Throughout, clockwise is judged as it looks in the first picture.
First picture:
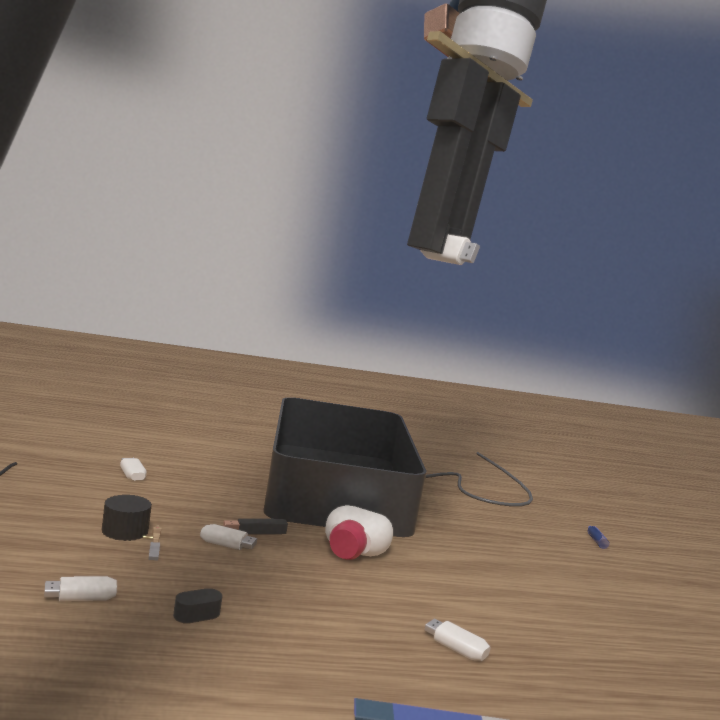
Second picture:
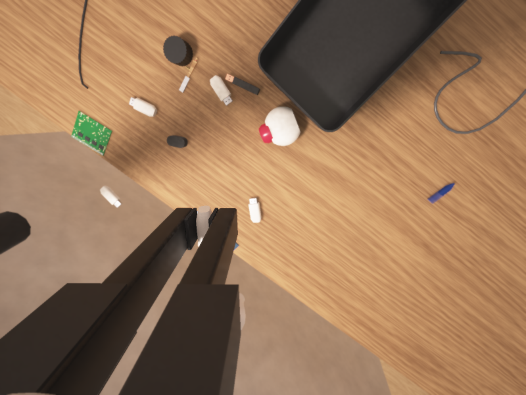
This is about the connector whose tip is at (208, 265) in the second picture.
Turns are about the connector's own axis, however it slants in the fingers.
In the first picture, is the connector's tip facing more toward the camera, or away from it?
toward

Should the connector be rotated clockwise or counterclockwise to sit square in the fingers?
counterclockwise
